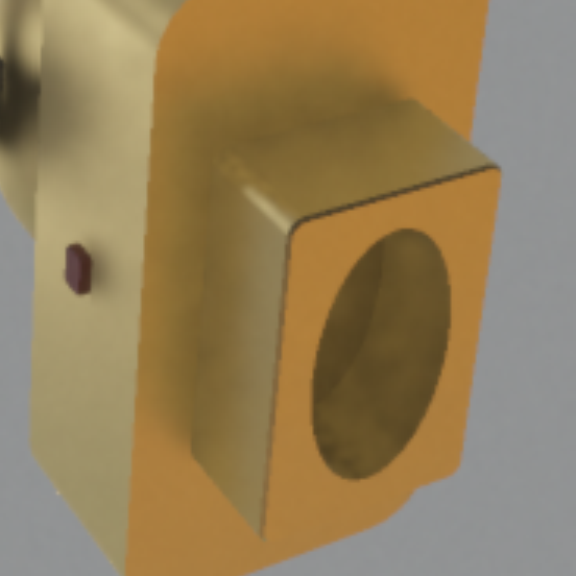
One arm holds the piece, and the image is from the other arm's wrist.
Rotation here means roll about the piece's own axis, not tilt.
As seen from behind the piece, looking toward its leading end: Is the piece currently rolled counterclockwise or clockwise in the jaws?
clockwise
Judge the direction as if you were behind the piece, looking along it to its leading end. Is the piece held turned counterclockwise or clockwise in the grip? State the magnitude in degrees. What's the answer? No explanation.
3.2° clockwise
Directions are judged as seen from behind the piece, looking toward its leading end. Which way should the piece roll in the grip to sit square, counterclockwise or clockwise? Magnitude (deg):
3.2° counterclockwise
